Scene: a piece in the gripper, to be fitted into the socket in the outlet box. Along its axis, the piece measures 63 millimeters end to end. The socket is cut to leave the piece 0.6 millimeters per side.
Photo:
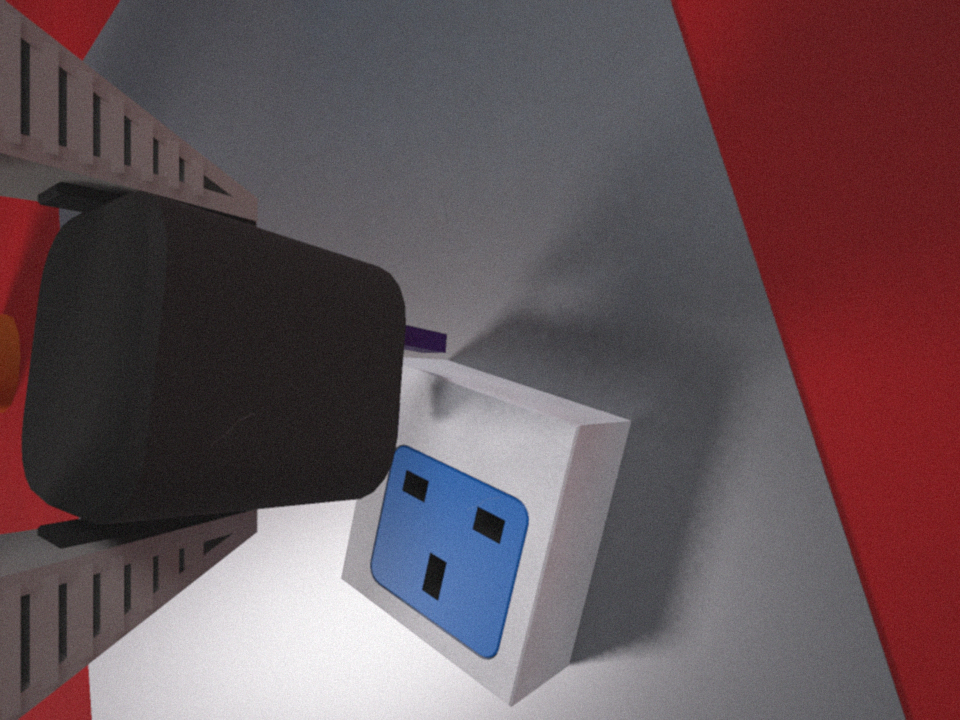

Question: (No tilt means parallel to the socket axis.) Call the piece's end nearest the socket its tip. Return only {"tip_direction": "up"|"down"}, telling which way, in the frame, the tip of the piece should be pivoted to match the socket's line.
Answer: {"tip_direction": "up"}

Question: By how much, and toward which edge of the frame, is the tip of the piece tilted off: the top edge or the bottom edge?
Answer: 4° toward the bottom edge

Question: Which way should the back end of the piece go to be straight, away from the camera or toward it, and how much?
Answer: Away from the camera, 2 degrees.

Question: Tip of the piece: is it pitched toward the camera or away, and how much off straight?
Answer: Away, 2°

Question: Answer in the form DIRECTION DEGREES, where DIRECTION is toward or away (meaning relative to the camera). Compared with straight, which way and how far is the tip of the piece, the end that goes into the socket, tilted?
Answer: away 2

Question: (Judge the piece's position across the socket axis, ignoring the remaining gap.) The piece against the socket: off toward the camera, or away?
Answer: away

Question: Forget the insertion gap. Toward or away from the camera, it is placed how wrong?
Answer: Too far away from the camera

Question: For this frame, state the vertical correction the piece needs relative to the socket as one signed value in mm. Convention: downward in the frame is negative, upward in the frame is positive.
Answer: -35.7 mm

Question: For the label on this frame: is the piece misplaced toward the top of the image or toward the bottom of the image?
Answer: Top

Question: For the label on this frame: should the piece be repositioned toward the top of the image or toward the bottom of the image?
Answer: Bottom

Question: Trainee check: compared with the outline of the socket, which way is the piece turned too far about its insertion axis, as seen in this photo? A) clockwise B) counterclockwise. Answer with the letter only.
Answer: B
